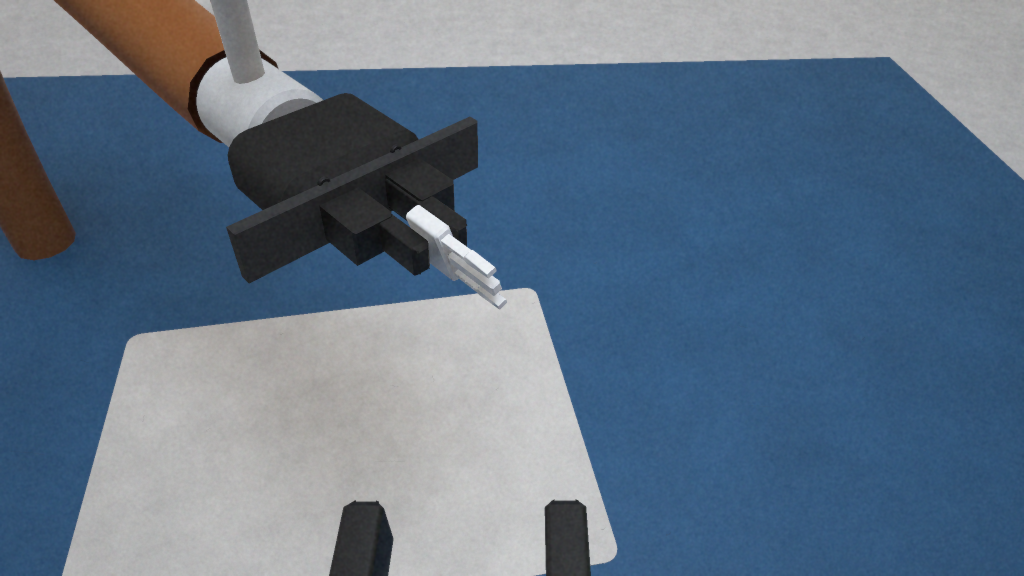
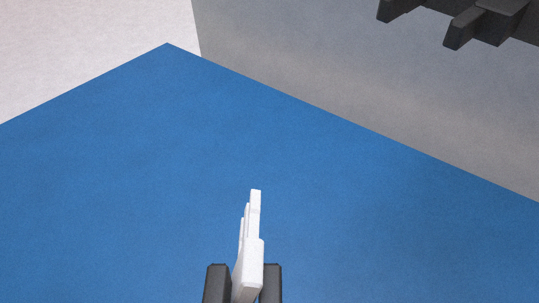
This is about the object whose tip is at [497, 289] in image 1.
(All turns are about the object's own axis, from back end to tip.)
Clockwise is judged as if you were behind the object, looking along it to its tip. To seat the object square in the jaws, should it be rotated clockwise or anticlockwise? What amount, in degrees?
16° anticlockwise
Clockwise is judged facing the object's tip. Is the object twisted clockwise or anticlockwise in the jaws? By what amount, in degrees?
16° anticlockwise
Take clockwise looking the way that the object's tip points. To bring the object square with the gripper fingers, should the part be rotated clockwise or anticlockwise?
Anticlockwise
